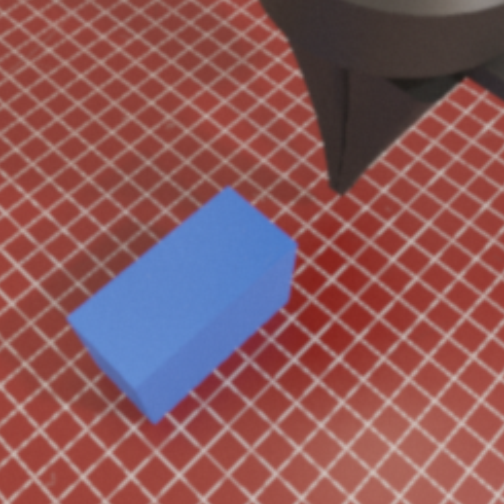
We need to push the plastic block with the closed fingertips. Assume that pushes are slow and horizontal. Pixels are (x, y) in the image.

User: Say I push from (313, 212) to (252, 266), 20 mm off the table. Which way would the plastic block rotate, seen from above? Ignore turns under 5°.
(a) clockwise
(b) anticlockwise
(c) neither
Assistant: c
